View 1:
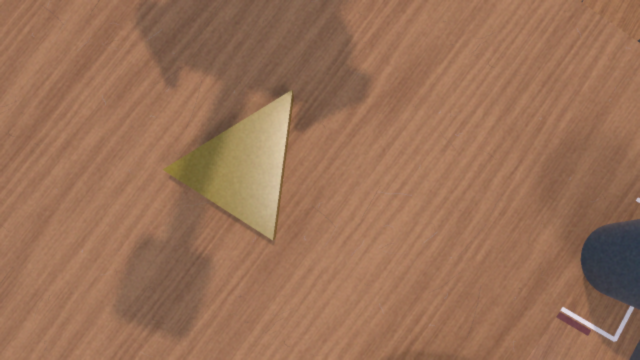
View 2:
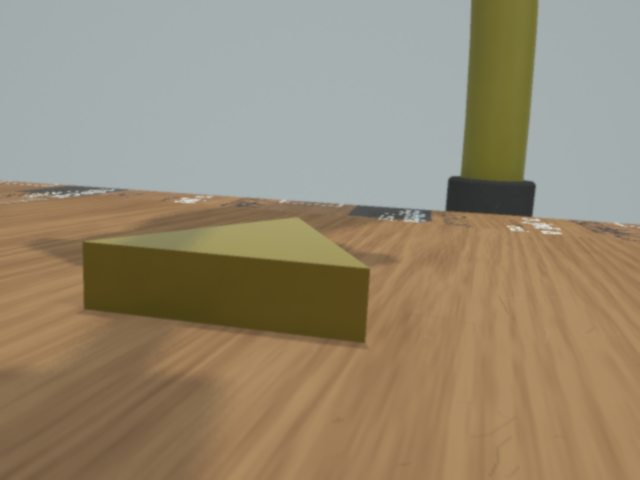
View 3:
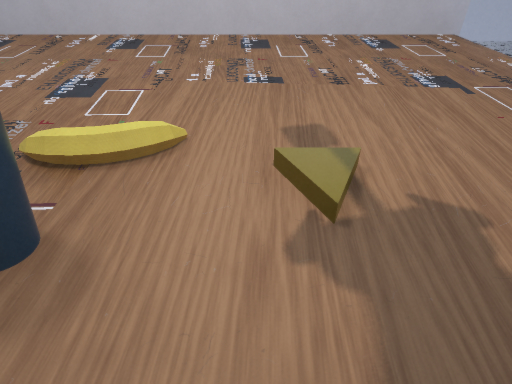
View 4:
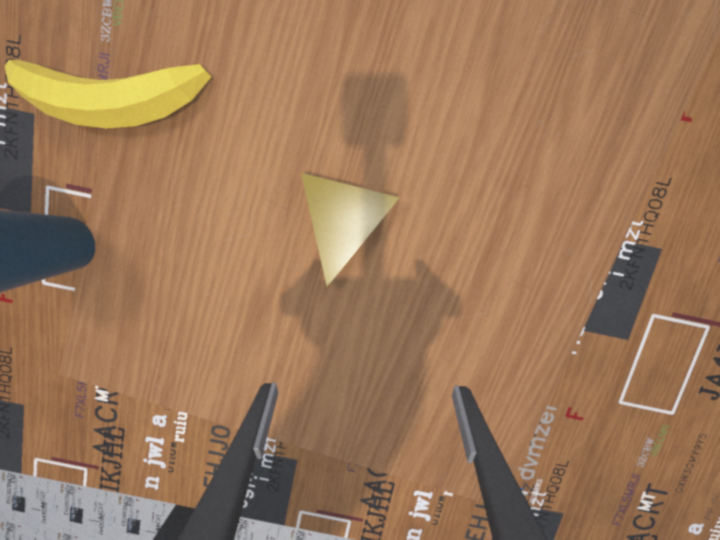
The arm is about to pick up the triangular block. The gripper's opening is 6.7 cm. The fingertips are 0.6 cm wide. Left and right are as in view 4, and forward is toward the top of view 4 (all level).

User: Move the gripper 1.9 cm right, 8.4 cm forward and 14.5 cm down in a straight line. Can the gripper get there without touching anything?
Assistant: No.
